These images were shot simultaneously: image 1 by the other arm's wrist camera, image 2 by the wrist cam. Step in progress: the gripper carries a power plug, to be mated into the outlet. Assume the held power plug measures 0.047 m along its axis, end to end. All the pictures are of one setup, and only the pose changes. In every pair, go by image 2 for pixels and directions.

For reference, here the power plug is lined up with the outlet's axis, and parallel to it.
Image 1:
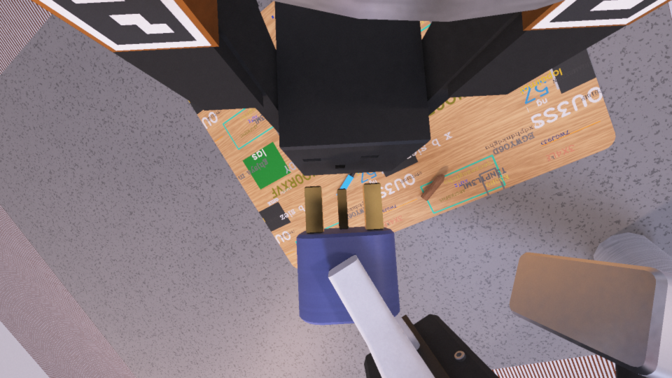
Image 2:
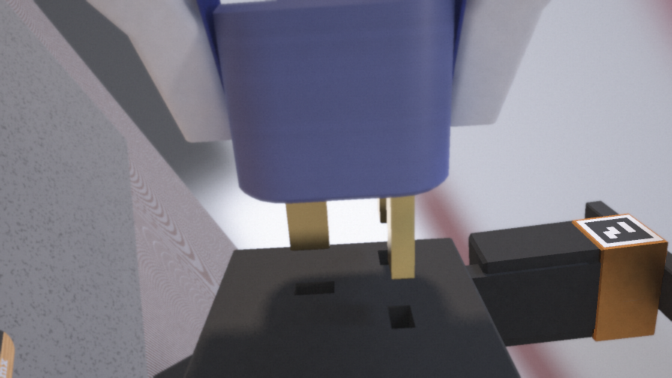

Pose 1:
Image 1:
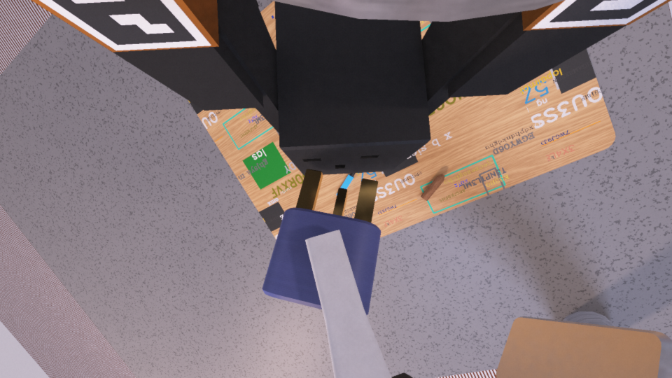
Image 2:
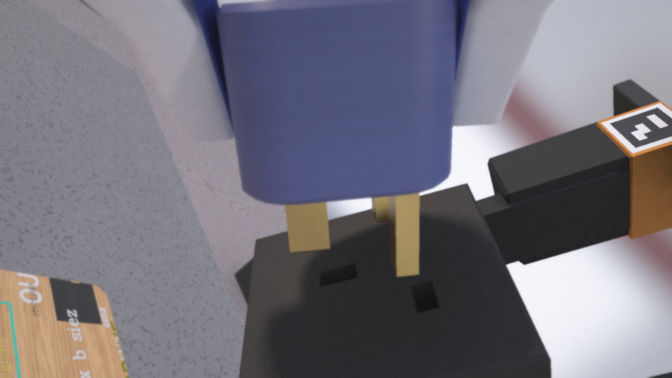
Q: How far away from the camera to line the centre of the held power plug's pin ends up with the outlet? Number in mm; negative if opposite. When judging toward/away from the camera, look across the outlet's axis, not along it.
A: 0.1
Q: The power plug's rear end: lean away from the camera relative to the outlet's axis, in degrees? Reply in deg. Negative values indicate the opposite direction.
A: 13
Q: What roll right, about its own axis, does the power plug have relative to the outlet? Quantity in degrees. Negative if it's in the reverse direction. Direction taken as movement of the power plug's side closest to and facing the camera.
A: 5
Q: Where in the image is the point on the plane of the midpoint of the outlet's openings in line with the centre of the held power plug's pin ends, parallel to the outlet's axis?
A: (357, 271)
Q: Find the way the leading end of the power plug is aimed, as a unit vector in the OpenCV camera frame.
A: [0.06, 0.92, 0.38]

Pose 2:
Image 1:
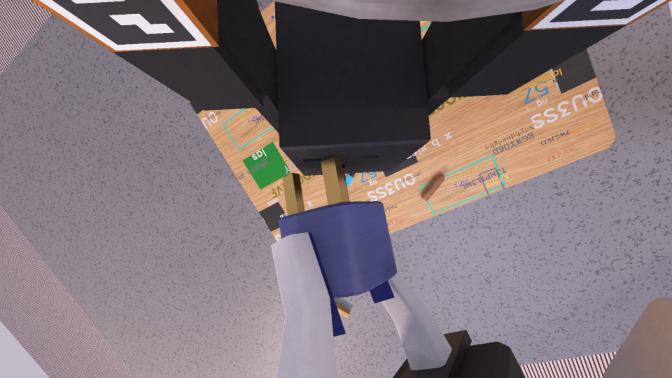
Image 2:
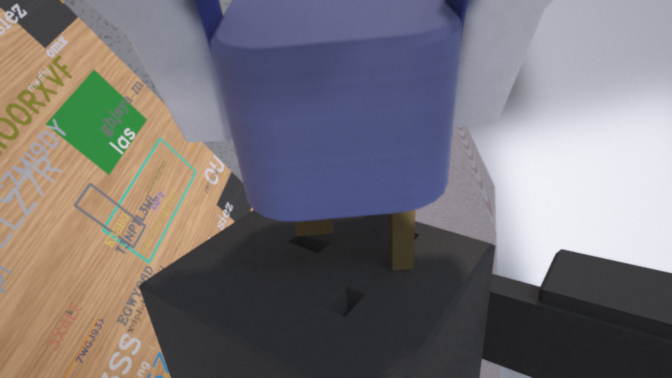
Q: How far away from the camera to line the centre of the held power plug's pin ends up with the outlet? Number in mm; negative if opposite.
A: -6.3
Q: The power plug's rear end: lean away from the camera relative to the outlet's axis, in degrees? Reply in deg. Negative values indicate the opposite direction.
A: -8
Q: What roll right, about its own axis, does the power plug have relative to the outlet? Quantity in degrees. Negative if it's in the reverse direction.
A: 38
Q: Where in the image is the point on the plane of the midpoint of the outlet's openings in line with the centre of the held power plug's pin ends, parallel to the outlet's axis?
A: (349, 234)
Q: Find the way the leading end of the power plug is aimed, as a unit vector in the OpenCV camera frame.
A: [0.07, 0.80, 0.60]
